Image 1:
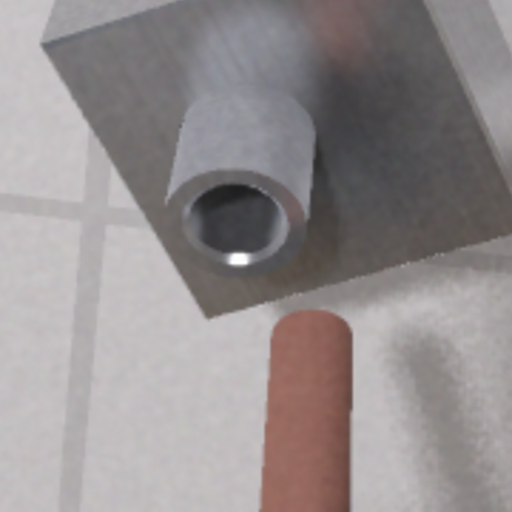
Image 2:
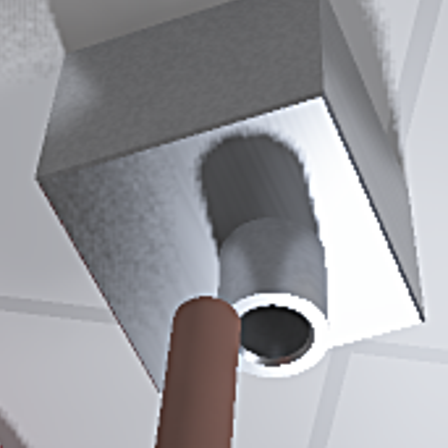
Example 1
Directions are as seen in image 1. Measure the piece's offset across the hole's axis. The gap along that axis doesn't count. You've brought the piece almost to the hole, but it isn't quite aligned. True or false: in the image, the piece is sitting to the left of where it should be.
False
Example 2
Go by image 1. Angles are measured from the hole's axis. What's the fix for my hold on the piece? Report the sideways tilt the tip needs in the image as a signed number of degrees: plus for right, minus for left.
2°
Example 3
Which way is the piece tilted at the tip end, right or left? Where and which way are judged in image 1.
Left
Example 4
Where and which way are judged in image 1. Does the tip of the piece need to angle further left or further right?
Further right
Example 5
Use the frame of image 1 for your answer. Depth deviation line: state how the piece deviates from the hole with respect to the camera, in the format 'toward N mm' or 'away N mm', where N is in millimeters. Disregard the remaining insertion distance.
away 5.2 mm
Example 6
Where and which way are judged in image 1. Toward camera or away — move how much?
5.2 mm toward the camera.
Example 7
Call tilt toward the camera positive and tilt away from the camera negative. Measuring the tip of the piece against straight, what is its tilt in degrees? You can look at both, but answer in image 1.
+4°
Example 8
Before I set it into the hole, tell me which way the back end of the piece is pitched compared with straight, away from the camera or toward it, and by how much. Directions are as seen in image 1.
Away from the camera by 4°
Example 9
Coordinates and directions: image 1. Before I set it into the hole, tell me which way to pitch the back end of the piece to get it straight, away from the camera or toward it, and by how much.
Toward the camera by 4°
